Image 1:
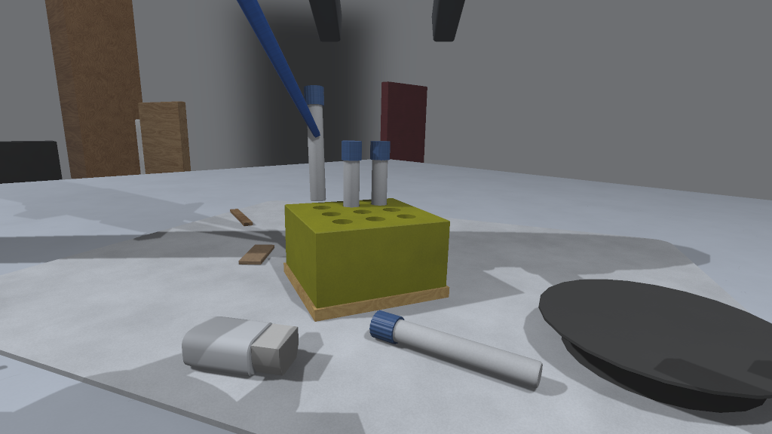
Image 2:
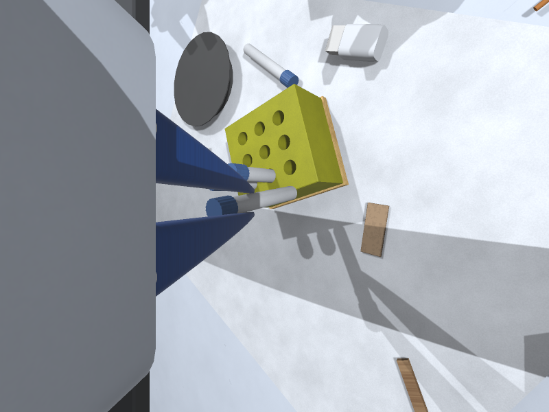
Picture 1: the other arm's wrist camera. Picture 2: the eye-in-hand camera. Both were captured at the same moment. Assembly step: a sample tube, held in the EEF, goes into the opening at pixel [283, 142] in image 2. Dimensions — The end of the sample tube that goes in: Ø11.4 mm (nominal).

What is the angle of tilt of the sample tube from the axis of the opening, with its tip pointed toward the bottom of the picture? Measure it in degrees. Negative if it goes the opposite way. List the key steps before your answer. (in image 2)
Tip at [291, 192]
50 mm back along its center line: [250, 202]
If it were straight, that would be at [248, 192]
The difference has a component of 9.0 px toward the bottom of the picture
At about 1.49 px/mm, that's 9.0 / 1.49 = 6.0 mm
Its rear end leans asin(6.0 / 50) = 7° that way, so its tip points toward the top of the picture
Answer: -7
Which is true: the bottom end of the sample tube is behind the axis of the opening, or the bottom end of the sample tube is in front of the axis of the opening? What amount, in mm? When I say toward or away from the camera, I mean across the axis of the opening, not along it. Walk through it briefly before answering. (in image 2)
Image 2: tip at [291, 192], opening at [283, 142]
Image 1: tip at [318, 200], opening at [331, 214]
Let g be the gap along the axis, d the offset away from image 2's camera, and s the offset downward in image 2
s ≈ 39.6 mm
In image 2 it looks -15.4 mm out along the axis: 0.61 g + 0.78 d - 0.11 s = -15.4
In image 1 it looks 9.8 mm out along the axis: 0.98 g - 0.03 d + 0.22 s = 9.8
Solving: g = 0.7 mm, d = -14.7 mm
Answer: 14.7 mm in front
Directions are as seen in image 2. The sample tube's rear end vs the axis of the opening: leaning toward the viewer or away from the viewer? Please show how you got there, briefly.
Tip at [291, 192]
50 mm back along its center line: [250, 202]
If it were straight, that would be at [248, 192]
The difference has a component of 2.6 px toward the viewer
At about 1.11 px/mm, that's 2.6 / 1.11 = 2.3 mm
Its rear end leans asin(2.3 / 50) = 3° that way, so its tip points away from the viewer
Answer: toward
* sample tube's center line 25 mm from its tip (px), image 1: [316, 166]
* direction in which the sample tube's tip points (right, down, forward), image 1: [0.02, 0.99, 0.11]
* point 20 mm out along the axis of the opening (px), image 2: [268, 138]
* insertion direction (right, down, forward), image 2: [0.62, -0.03, 0.78]
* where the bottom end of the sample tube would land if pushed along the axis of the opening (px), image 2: [292, 192]
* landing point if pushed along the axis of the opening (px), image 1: [318, 201]
